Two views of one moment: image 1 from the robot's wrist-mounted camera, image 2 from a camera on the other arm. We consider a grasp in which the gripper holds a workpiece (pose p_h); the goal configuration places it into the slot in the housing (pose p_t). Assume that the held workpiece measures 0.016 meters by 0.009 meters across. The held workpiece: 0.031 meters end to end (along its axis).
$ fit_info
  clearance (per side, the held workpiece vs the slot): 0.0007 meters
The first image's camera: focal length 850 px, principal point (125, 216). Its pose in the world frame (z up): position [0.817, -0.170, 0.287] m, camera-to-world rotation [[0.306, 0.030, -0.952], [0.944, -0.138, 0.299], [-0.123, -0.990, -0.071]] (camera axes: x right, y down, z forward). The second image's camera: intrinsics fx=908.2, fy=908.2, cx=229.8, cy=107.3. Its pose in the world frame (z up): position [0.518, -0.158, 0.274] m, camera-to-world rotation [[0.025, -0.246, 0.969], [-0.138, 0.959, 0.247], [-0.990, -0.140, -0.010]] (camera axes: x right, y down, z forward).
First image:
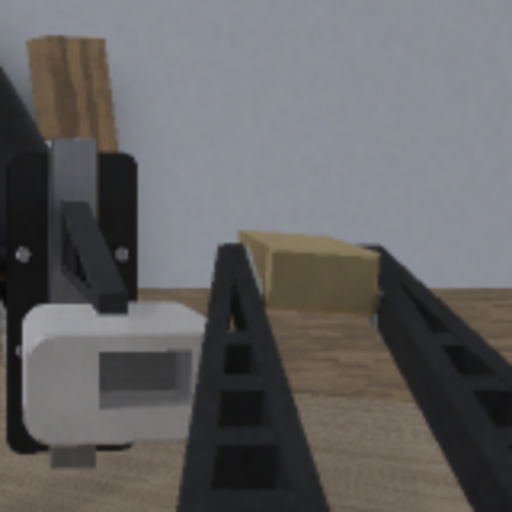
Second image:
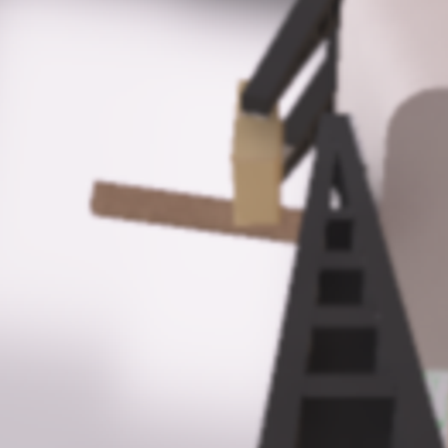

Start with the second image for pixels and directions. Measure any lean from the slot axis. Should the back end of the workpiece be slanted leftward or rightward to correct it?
It should be slanted leftward.
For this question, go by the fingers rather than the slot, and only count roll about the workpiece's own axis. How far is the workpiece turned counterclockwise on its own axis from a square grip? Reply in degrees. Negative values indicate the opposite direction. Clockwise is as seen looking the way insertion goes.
-4
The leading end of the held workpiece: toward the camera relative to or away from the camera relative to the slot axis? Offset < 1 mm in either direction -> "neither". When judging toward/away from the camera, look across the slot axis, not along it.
Away
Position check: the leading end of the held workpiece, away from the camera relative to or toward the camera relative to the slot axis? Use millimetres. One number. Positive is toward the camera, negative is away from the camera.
-18
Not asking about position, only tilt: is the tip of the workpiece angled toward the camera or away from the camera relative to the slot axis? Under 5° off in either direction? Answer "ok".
Away
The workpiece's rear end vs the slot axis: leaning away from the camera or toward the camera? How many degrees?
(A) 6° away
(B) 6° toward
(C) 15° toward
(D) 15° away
B
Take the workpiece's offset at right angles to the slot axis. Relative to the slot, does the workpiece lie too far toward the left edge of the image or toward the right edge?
It lies too far toward the left edge.
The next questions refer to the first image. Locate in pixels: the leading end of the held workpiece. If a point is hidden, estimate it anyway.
(281, 257)
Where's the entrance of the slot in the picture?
(146, 379)
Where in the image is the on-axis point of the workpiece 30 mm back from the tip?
(321, 280)
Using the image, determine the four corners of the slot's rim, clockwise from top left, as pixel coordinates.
(99, 352), (192, 350), (192, 406), (99, 409)
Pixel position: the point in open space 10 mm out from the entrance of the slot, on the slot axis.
(155, 391)
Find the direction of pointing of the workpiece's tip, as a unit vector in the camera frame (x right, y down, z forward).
[-0.01, -0.06, 1.00]
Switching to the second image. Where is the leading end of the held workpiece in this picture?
(255, 193)
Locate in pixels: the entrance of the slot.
(388, 97)
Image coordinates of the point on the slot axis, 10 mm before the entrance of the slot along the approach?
(380, 75)
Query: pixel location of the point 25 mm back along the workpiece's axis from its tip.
(259, 123)
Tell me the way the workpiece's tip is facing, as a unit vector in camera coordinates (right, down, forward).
[-0.06, 0.52, -0.85]
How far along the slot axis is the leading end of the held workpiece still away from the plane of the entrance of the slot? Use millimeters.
7 mm
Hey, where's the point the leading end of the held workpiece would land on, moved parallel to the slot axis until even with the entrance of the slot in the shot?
(256, 212)
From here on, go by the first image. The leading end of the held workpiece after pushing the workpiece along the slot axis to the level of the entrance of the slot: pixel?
(269, 255)
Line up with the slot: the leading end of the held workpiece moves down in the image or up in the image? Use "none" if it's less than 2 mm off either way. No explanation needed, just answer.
Down
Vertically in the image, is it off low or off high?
High
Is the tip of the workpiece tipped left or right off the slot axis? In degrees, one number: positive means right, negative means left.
7
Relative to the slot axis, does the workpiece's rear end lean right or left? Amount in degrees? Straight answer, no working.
Left, 7°
